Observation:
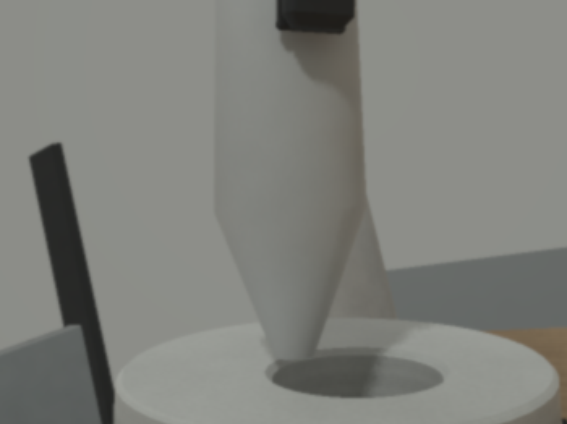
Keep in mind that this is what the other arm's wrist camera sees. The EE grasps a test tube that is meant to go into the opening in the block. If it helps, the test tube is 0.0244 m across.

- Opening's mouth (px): (357, 369)
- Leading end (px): (294, 356)
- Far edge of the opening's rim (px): (353, 348)
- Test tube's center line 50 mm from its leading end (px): (287, 41)
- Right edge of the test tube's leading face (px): (314, 355)
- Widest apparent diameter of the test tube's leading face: 40 px
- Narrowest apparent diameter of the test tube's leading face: 6 px
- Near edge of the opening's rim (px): (361, 395)
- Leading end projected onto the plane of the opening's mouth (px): (294, 368)

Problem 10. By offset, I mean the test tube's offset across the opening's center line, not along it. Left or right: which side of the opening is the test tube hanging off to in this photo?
left

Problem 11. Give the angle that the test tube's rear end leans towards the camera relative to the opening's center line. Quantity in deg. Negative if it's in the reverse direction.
-5

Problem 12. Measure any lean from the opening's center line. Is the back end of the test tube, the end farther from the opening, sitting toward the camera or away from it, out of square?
Away from it

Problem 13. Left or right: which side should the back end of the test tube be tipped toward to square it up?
Right

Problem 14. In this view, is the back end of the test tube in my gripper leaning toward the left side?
Yes
